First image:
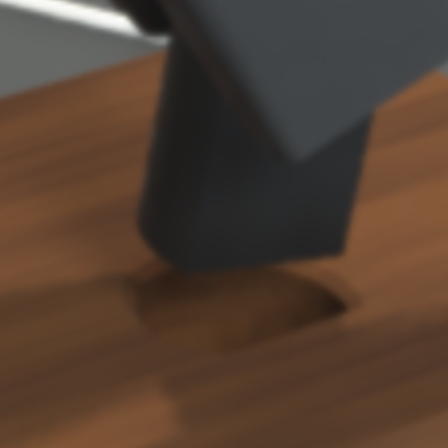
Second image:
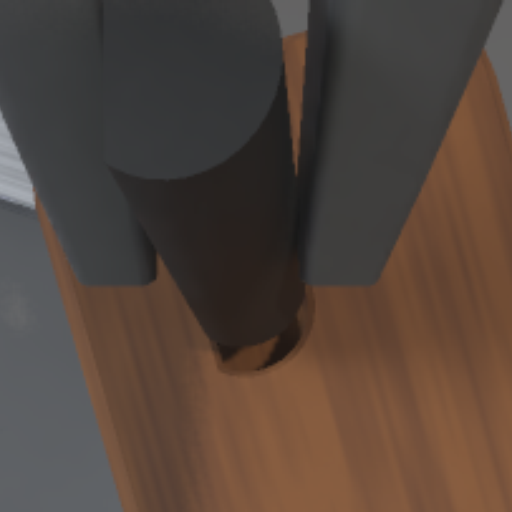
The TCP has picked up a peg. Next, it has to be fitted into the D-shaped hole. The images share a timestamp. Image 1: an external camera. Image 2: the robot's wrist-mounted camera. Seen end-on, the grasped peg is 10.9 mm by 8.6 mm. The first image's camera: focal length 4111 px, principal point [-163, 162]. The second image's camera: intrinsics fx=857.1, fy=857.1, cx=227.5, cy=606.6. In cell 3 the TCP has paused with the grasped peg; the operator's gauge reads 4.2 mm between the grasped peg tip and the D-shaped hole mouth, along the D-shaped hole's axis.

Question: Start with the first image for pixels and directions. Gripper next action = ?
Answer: Swing the peg's upper end 5° left and 5° farther from the camera, pivoting on its leading end. Turn it 16° counterclockwise, as seen from its upper end. Move the peg 0.6 mm farther from the camera. Then guide it straight in.
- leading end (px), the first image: [240, 233]
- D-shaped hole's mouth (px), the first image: [242, 300]
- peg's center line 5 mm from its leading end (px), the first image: [256, 151]
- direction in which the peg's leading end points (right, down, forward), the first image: [-0.12, 0.85, 0.52]
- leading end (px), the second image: [242, 283]
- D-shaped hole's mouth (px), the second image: [245, 307]
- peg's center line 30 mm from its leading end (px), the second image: [180, 100]
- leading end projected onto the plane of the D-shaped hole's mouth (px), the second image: [241, 299]
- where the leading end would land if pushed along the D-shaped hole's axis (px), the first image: [233, 305]
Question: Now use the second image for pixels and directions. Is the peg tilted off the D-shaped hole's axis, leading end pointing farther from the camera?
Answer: yes
